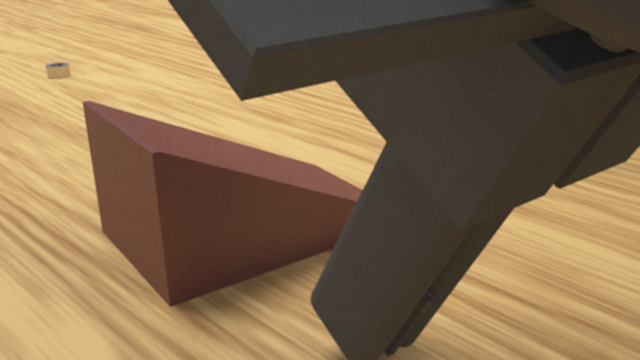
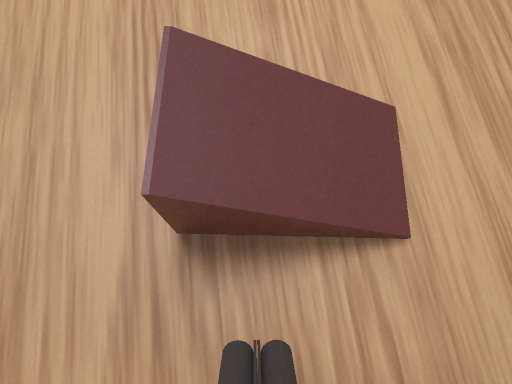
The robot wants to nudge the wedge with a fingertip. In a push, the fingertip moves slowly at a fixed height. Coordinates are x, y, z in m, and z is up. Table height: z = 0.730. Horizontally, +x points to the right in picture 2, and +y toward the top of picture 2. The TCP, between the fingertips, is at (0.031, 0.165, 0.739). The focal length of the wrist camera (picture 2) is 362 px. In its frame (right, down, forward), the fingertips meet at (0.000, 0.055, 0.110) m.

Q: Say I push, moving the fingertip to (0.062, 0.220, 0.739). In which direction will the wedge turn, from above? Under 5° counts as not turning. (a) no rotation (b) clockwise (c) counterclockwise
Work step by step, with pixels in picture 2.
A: The push goes from (257, 373) to (344, 203).
In picture 2, it goes mostly up.
The center of mass is at (260, 150). Projected to the push's height, it's at (260, 157).
The push's line passes right of the center of mass.
Pushing up, right of the center of mass, turns it counterclockwise.
Answer: c

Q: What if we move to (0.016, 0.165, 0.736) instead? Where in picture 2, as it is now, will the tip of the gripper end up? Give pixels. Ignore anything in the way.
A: (208, 372)

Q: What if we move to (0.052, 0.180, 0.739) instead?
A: (322, 323)
